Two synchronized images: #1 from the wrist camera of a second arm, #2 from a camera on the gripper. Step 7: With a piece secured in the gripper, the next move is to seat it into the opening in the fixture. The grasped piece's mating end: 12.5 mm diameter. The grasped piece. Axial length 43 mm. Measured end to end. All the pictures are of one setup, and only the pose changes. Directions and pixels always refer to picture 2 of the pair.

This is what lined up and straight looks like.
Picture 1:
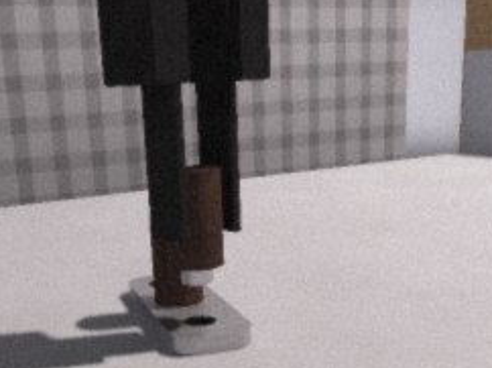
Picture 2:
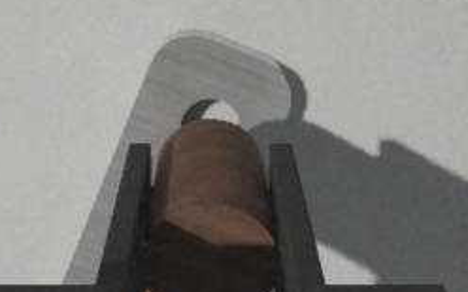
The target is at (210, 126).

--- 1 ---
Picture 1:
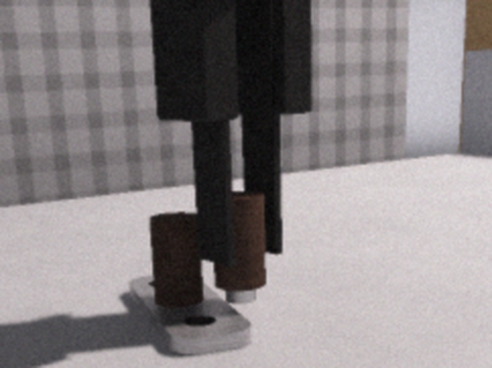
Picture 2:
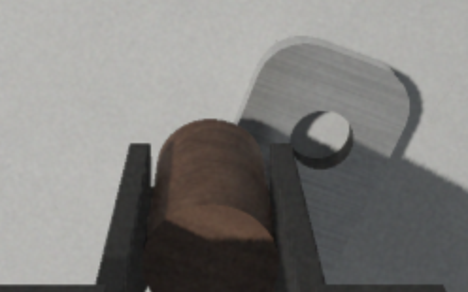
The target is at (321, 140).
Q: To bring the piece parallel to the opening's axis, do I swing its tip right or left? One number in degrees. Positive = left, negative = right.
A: 0

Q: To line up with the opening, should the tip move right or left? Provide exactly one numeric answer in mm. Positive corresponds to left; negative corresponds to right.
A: -22.6

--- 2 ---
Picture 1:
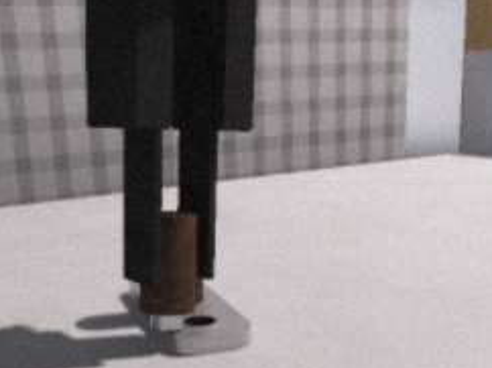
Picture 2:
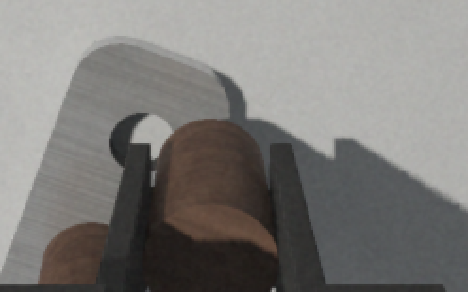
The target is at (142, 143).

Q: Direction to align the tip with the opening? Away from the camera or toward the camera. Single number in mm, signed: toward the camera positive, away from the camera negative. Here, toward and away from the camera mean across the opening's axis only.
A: 4.5

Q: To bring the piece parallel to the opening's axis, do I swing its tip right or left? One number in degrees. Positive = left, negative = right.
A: 5

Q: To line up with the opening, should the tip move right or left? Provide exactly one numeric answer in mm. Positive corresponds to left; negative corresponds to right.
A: 13.1

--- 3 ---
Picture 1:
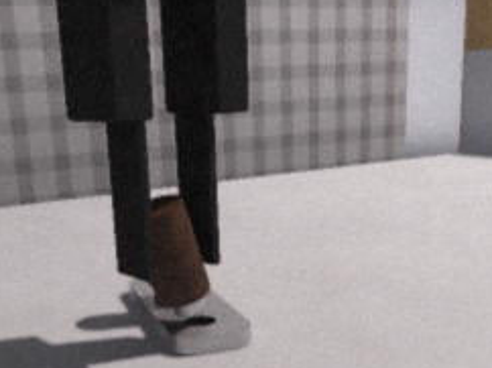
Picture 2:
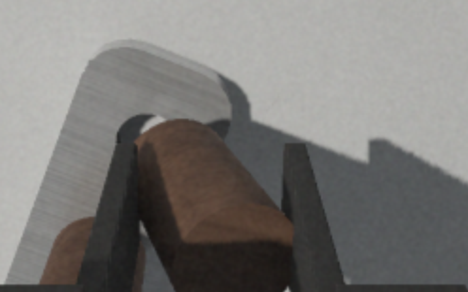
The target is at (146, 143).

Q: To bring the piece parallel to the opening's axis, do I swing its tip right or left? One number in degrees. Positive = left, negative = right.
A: -17

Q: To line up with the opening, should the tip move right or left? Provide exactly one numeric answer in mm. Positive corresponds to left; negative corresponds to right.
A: 4.5

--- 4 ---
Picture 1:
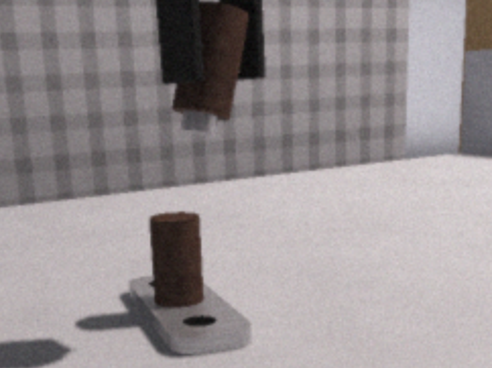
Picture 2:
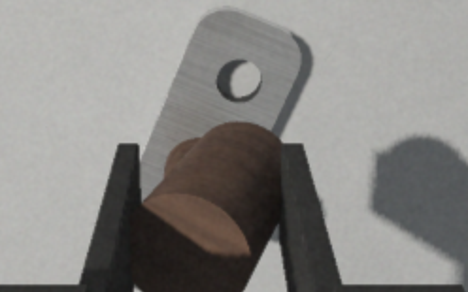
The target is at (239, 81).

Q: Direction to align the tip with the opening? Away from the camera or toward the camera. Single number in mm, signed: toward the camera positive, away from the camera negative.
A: -4.3

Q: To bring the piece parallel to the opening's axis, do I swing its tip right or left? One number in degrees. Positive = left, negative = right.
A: 16
